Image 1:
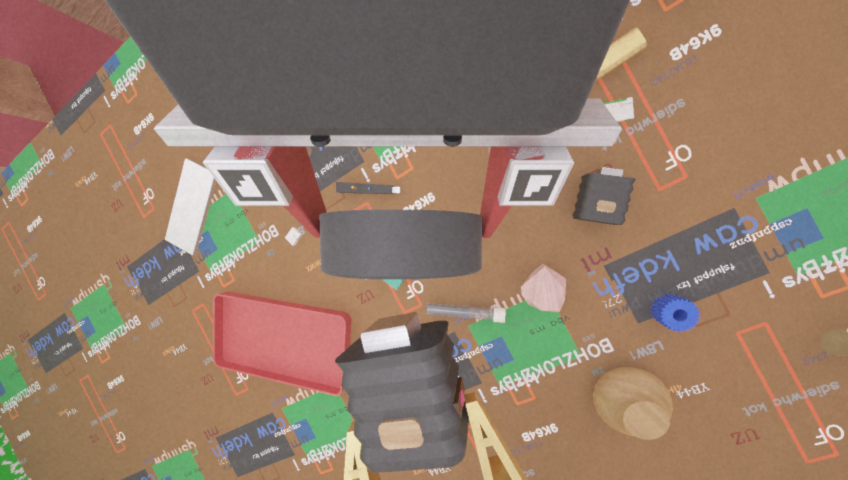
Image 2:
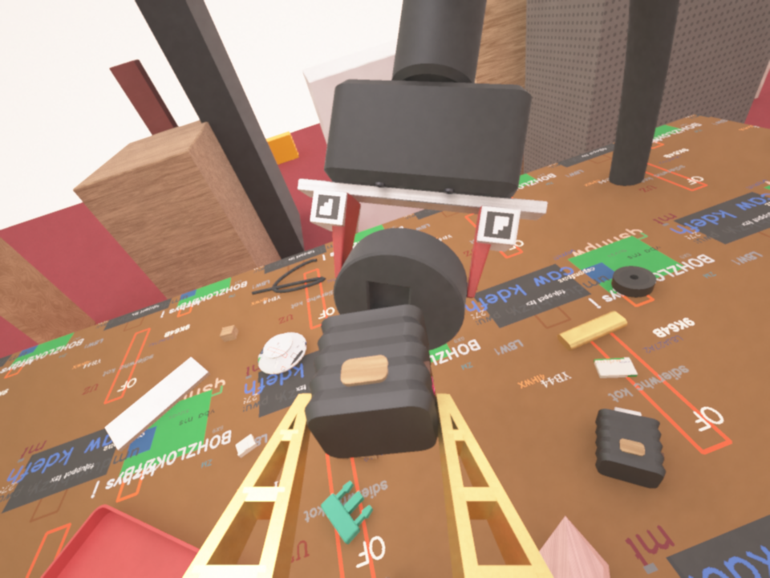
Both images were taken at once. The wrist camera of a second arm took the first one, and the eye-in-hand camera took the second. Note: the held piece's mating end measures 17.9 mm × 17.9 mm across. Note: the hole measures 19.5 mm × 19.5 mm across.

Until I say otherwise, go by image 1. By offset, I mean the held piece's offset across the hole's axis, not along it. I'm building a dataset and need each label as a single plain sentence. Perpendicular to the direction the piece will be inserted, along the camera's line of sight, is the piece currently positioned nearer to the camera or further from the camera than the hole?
It is positioned nearer to the camera.

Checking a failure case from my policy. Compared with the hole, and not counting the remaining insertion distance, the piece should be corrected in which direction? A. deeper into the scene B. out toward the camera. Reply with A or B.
A

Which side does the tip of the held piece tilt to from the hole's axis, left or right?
left

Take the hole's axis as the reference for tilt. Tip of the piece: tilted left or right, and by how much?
Left by 13.5°

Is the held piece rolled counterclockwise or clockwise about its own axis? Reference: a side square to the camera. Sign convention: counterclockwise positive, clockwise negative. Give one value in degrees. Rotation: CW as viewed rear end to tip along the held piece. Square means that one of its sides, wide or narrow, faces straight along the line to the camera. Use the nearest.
22.8

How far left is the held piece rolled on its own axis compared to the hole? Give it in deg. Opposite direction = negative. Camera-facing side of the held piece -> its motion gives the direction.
11.3

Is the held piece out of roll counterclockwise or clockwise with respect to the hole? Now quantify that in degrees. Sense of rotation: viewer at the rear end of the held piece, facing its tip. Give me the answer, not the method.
counterclockwise, 11.3 degrees

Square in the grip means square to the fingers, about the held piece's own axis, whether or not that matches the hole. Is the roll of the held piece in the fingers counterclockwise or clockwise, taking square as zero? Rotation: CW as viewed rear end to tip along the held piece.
counterclockwise

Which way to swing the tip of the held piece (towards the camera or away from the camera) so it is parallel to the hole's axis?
towards

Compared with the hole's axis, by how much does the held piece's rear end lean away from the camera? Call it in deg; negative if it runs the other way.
-2.1
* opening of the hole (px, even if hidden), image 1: (392, 270)
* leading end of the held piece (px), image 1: (390, 321)
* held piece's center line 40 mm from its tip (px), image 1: (414, 418)
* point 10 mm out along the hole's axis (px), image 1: (392, 294)
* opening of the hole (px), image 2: (388, 301)
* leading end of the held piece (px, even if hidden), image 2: (376, 324)
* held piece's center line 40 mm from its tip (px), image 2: (374, 407)
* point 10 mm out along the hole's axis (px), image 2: (383, 315)
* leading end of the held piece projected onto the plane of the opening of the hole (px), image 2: (387, 294)
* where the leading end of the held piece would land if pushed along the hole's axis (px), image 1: (390, 271)

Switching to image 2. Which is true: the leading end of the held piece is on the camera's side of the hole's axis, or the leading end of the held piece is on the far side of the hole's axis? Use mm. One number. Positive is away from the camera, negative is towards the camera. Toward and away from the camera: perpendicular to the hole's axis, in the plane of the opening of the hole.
-4
